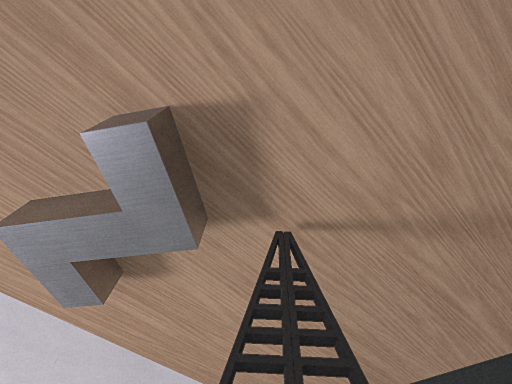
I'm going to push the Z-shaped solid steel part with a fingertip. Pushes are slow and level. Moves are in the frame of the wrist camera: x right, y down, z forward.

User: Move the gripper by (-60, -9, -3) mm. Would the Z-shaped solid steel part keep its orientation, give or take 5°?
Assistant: Yes.

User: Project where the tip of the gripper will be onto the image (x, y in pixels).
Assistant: (168, 218)
